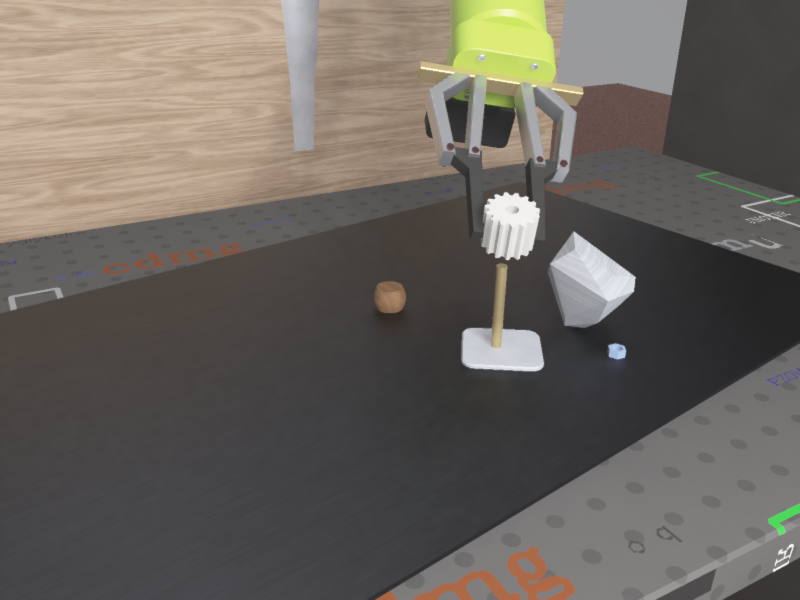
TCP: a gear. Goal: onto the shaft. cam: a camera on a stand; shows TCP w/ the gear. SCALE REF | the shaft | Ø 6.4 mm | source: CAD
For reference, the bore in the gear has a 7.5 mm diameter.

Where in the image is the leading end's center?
(506, 242)

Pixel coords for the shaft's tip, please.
(501, 265)

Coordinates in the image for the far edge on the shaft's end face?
(502, 263)

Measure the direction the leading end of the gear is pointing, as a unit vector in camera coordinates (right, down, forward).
[-0.04, 0.69, 0.72]

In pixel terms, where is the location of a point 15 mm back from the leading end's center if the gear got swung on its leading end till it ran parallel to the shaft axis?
(508, 217)

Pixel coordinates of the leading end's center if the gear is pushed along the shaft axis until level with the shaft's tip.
(504, 265)

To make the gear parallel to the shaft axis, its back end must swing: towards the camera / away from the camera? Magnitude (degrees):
19° away

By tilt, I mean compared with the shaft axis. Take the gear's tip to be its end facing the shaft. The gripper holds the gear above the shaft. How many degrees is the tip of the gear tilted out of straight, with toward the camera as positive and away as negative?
-19°

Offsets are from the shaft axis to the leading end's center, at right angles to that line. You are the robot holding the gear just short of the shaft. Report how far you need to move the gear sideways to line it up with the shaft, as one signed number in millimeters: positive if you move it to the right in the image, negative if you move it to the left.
-1.6 mm

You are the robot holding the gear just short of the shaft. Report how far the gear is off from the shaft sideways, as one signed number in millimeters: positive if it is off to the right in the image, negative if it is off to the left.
+1.6 mm

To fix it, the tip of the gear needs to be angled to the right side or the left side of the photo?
It needs to be angled to the right side.
